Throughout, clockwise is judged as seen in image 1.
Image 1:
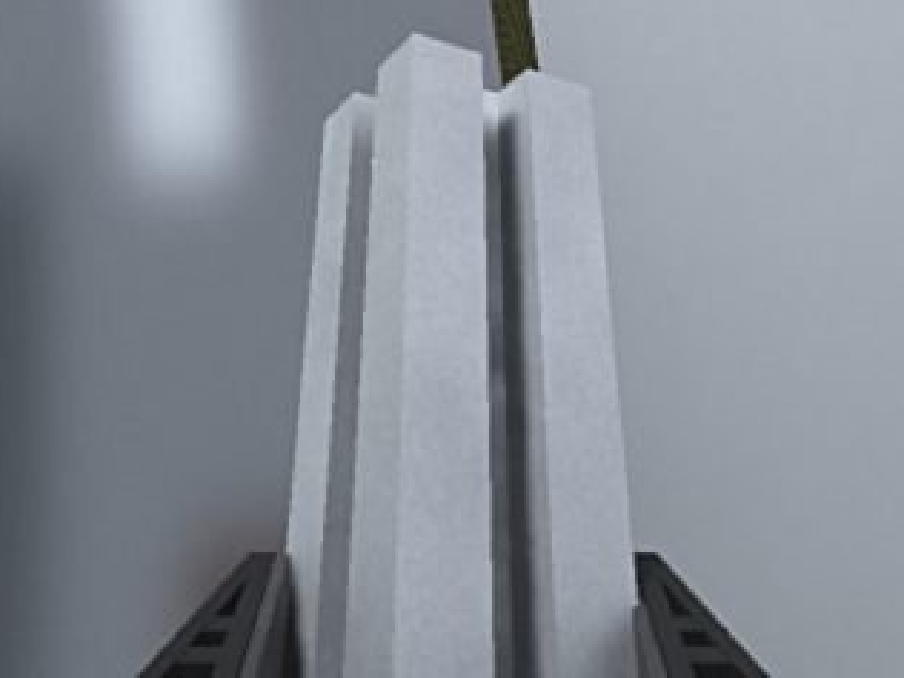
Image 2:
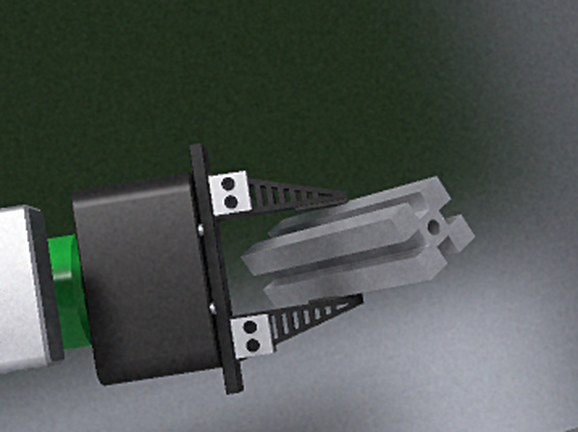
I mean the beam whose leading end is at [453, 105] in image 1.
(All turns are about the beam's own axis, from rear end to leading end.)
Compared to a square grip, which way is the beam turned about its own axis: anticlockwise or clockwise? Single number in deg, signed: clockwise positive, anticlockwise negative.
30

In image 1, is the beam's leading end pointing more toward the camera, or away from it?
Away

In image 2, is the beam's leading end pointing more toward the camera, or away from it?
Toward
